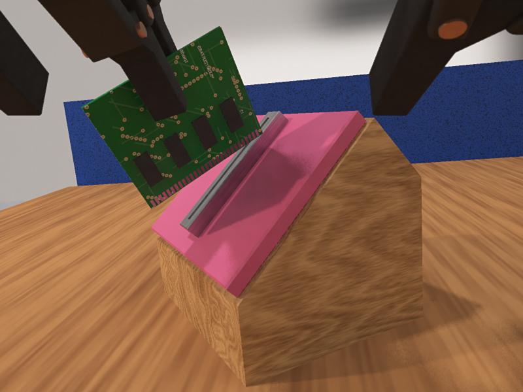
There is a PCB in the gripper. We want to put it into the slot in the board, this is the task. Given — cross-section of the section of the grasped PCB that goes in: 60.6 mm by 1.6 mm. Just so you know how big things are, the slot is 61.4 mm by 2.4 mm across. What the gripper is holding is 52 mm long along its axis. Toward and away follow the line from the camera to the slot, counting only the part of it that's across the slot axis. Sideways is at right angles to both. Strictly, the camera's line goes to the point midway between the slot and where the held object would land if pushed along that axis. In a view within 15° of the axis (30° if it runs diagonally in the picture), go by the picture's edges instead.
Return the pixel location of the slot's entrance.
[229, 166]

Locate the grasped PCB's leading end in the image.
[208, 169]

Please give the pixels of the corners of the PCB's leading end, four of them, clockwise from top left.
[152, 206], [259, 133], [261, 134], [153, 208]

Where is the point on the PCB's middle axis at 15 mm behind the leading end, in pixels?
[194, 143]

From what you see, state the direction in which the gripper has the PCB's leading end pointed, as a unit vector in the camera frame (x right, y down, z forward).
[0.31, 0.70, 0.64]

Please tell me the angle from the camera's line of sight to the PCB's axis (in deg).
56

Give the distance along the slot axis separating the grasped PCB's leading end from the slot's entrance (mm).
8.7

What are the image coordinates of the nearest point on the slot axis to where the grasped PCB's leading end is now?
[216, 154]

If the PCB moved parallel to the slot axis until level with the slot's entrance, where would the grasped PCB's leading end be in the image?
[222, 181]

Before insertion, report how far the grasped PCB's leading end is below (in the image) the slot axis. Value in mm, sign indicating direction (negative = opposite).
7.3

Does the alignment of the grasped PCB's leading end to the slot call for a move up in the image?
Yes

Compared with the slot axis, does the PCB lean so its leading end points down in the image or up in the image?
Down

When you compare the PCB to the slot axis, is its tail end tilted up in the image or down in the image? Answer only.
Up

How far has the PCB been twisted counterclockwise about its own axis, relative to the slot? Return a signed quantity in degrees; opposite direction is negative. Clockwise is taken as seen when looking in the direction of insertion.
-7

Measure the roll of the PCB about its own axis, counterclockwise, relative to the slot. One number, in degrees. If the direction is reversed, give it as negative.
-7

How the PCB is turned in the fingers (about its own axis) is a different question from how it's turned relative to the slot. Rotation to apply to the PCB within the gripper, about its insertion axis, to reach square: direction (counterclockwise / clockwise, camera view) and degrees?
clockwise, 31°

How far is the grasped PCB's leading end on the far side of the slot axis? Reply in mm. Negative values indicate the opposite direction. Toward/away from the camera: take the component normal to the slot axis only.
-5.8

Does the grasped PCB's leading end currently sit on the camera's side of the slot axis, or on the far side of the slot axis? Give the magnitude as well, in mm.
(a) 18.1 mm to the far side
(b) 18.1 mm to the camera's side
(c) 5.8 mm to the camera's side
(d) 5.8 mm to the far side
c

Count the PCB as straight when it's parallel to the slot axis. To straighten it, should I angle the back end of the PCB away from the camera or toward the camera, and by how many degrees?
Away from the camera, 16 degrees
